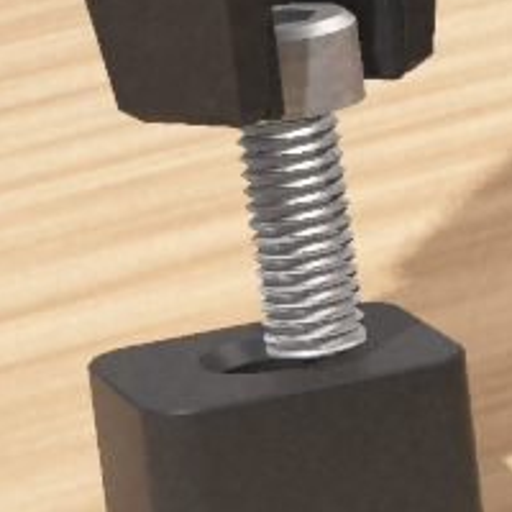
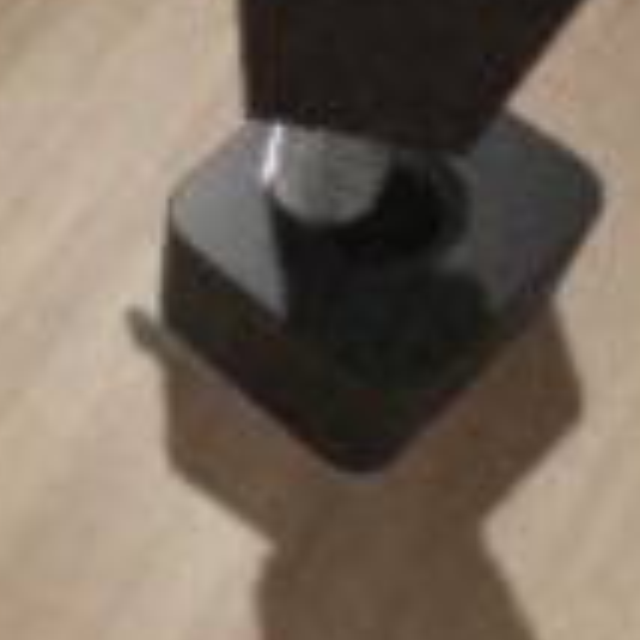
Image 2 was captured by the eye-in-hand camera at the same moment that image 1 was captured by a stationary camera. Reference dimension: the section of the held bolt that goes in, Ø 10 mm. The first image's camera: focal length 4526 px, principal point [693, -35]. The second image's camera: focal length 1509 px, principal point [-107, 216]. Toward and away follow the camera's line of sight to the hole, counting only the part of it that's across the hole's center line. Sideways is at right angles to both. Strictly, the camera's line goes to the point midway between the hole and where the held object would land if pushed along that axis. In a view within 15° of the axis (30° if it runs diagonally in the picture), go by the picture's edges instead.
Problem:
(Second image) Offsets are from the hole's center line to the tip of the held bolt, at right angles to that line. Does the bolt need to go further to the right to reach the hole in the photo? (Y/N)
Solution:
Y
